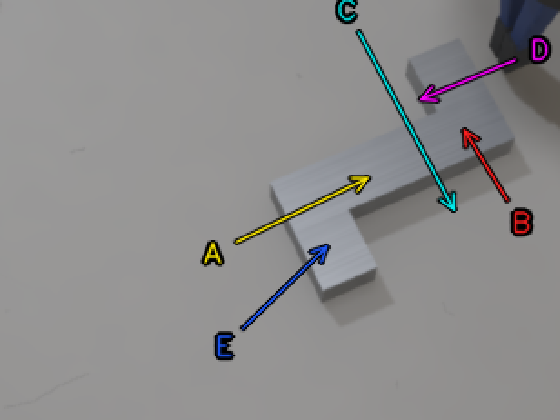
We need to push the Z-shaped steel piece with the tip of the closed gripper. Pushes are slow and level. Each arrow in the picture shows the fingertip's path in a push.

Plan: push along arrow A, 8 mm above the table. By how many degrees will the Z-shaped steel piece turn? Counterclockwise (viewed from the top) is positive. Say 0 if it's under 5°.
0
